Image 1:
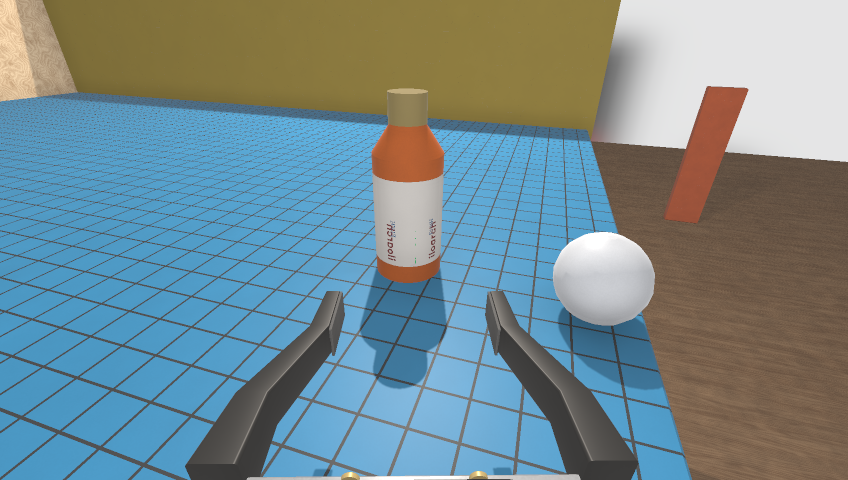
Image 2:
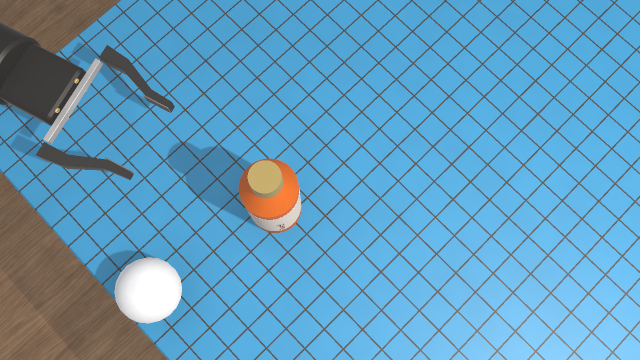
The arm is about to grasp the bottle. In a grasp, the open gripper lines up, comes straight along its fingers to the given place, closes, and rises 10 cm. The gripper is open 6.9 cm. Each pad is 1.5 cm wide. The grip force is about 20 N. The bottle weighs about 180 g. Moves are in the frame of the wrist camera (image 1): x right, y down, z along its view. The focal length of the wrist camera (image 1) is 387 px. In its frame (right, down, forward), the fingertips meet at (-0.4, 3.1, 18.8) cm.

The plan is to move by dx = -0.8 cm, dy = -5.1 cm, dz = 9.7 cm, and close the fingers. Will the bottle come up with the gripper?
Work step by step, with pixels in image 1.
Open fingertips: (359, 212) and (453, 212)
Their height above the table: 5.8 cm
Way in: clear.
The fingers overlap it by 0.7 cm from their tips.
They meet a corner or a slope.
That's too steep for friction to hold.
Answer: No.
